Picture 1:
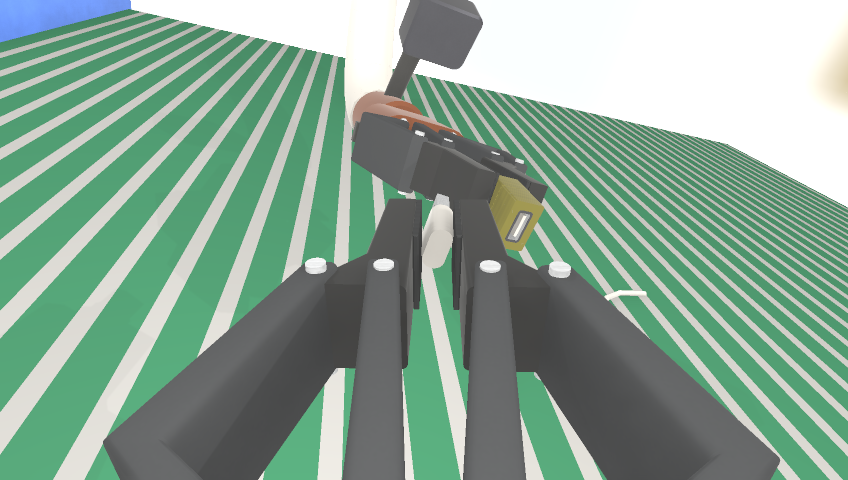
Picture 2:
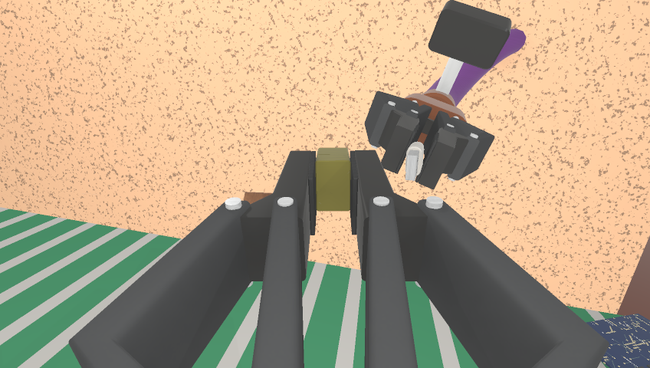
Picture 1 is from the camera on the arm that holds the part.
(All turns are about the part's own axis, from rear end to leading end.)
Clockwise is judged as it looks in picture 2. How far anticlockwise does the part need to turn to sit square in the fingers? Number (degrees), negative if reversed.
-18.5
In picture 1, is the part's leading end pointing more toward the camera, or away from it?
Away
